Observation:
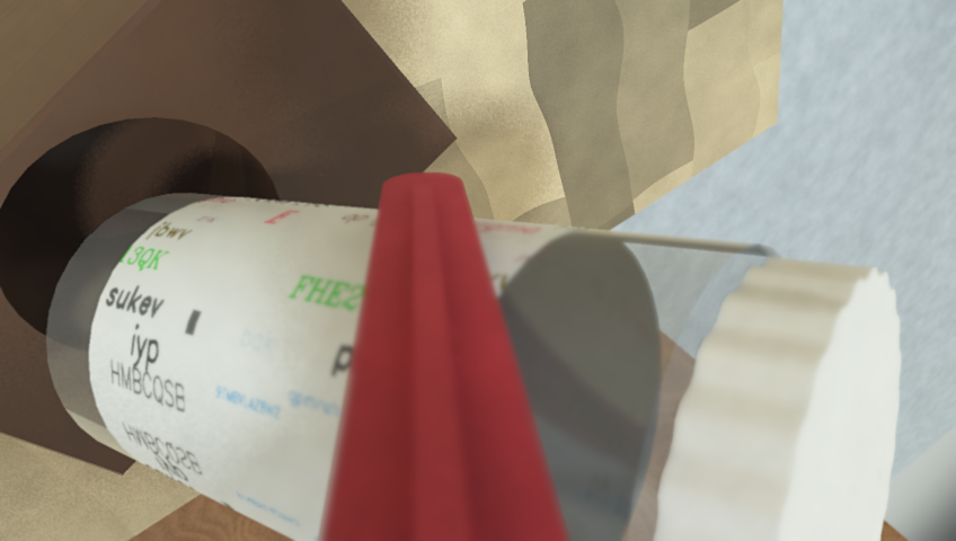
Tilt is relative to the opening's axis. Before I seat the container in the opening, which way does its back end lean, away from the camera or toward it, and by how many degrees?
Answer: Toward the camera, by 16 degrees.

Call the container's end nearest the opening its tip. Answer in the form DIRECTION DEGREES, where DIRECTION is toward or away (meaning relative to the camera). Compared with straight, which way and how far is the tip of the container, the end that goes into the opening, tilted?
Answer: away 16

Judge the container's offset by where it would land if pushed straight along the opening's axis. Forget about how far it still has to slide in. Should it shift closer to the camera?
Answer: Yes

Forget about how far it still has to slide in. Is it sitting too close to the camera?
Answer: No

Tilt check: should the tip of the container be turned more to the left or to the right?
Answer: right

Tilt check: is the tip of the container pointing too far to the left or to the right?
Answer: left
